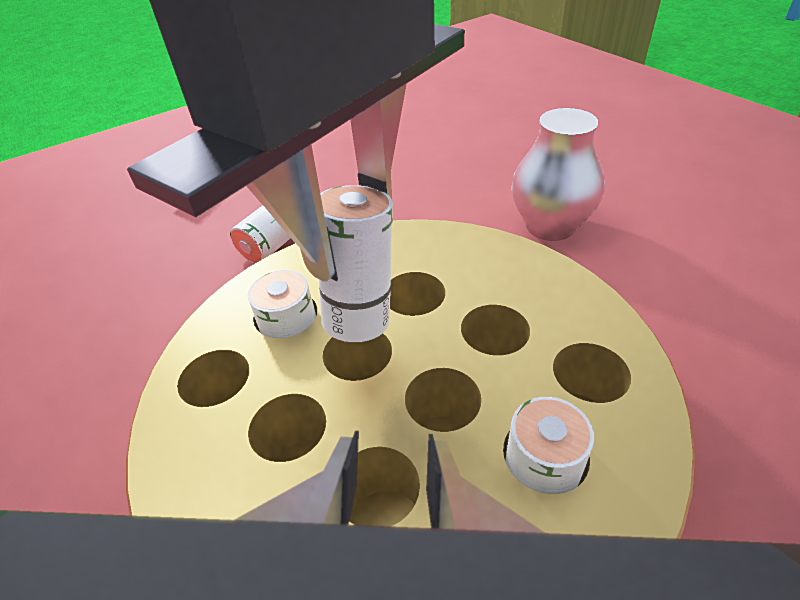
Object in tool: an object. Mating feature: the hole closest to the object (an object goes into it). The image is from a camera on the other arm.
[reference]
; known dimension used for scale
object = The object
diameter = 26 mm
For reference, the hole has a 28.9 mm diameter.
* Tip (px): (355, 320)
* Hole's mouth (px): (357, 352)
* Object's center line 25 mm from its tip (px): (354, 265)
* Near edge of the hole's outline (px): (362, 379)
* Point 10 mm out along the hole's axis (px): (354, 336)
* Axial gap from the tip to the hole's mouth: 20.8 mm
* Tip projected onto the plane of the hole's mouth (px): (361, 354)
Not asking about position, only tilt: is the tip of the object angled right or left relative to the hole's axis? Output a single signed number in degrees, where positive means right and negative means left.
-7
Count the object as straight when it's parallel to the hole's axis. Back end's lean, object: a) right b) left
a
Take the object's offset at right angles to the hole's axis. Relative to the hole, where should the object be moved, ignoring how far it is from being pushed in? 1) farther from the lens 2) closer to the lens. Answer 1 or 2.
1
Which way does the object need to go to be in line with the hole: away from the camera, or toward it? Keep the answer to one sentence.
It needs to go away from the camera.
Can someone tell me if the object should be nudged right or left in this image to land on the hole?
It should be nudged left.
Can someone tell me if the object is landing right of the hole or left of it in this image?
It's landing right of it.
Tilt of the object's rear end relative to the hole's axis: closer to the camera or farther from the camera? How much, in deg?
7 degrees farther
